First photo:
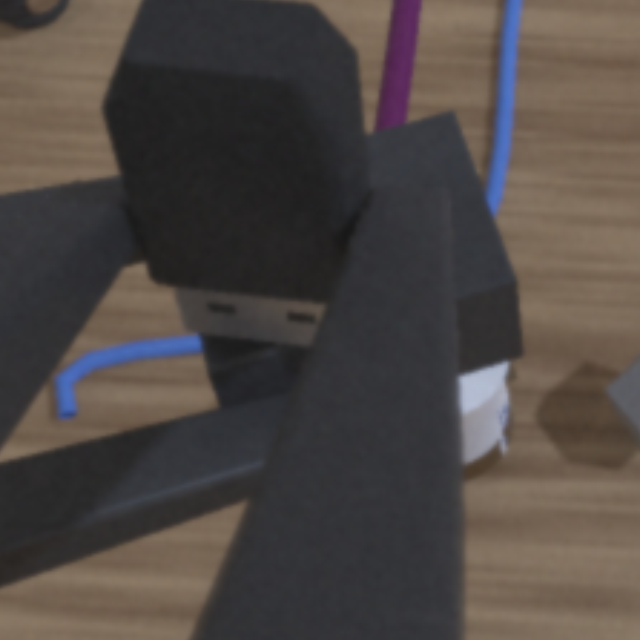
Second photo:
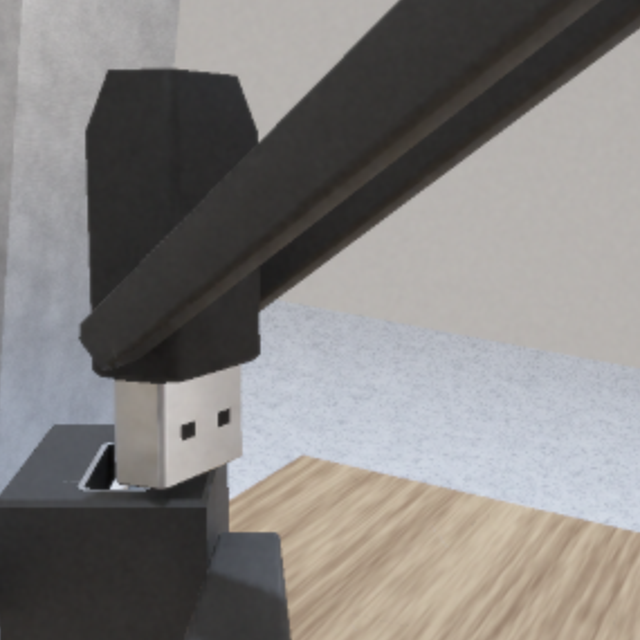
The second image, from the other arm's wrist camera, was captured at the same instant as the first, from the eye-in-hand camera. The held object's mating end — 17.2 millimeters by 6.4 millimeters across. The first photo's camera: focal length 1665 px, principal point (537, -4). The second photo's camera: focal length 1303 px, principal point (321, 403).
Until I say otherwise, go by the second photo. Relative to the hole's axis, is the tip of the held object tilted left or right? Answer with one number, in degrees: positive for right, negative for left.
-1
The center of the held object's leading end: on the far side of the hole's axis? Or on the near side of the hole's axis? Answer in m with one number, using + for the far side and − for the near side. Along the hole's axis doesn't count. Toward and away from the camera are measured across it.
-0.0062
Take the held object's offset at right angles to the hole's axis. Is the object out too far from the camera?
No
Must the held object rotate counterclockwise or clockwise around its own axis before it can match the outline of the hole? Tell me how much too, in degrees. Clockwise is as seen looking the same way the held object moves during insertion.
counterclockwise, 25°
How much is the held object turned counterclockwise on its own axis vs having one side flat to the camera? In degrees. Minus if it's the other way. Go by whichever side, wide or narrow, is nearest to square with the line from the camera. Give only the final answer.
-31
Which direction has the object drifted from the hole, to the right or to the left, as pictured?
It has drifted to the right.
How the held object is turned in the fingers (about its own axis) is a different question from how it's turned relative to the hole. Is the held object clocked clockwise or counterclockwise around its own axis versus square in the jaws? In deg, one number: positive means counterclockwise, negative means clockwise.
-7
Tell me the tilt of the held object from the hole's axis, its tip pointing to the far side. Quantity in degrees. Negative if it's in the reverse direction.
-3
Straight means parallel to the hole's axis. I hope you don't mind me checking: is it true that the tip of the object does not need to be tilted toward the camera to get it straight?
Yes
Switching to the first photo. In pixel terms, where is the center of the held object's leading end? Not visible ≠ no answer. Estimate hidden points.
(275, 313)
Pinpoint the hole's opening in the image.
(314, 247)
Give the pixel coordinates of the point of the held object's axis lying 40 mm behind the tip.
(225, 49)
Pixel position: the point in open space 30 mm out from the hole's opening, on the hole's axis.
(267, 61)
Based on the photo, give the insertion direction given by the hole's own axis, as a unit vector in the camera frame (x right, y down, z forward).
[0.03, 0.65, 0.76]
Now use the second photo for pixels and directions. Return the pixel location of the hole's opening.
(126, 465)
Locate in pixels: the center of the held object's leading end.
(181, 469)
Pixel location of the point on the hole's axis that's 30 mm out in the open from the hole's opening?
(116, 198)
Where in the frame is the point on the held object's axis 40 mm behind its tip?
(174, 94)
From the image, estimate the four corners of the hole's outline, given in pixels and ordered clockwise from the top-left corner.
(108, 443), (166, 443), (147, 489), (82, 489)
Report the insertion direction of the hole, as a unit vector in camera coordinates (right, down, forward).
[0.00, 0.97, 0.25]
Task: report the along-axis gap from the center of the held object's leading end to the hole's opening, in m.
0.0011 m
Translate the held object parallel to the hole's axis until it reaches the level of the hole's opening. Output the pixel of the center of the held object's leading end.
(181, 479)
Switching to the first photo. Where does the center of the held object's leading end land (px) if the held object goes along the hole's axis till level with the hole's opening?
(276, 319)
